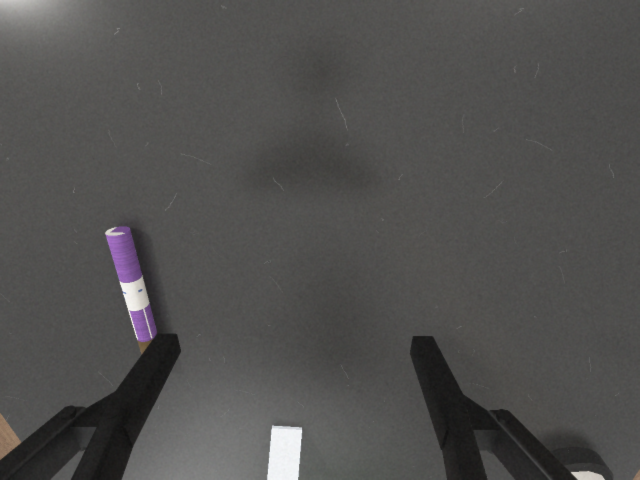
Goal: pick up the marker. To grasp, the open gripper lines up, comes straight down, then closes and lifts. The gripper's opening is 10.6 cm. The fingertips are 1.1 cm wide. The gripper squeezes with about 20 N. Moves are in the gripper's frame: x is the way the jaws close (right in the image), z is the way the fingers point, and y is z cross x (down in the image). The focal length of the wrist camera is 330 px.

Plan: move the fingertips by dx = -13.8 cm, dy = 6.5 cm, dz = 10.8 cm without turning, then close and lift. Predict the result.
It's held firmly, and lifts cleanly.

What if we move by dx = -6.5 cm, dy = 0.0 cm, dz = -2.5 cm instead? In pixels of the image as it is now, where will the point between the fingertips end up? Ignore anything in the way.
(124, 388)

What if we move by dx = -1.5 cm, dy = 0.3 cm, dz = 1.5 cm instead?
(268, 326)

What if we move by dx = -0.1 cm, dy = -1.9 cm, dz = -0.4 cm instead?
(292, 318)

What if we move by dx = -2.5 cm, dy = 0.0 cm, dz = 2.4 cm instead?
(250, 309)
